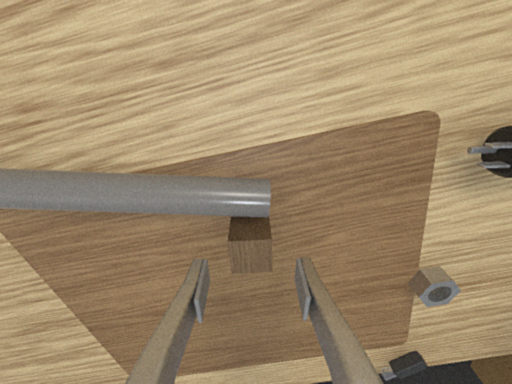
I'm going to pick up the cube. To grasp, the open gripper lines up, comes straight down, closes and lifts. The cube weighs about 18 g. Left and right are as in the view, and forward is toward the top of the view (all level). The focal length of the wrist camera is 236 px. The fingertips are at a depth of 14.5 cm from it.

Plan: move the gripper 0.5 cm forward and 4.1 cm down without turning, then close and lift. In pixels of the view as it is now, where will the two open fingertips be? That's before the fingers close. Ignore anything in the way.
(216, 224) and (286, 223)

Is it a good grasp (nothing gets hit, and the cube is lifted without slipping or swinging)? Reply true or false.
true
